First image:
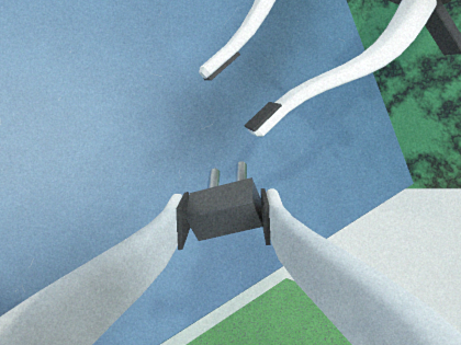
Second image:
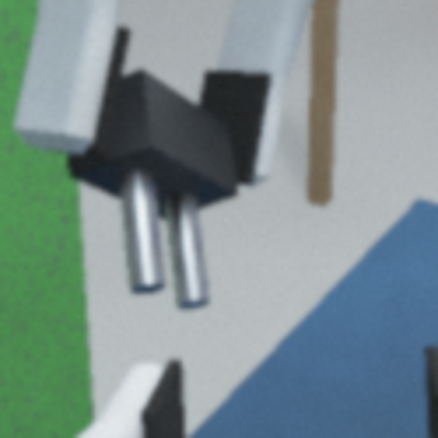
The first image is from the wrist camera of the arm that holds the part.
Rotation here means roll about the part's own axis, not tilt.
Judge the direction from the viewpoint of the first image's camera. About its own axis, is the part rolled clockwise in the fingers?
no
